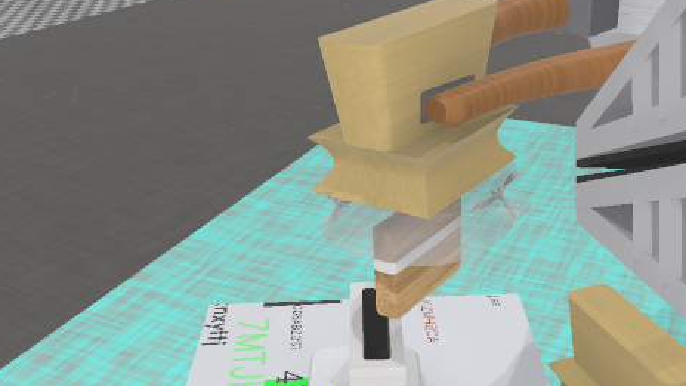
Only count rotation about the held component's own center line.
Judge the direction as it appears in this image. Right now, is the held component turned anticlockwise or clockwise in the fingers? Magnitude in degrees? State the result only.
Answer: anticlockwise, 8 deg
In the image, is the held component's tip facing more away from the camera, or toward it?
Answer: away
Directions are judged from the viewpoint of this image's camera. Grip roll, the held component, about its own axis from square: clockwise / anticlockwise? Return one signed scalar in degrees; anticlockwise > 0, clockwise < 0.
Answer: 8
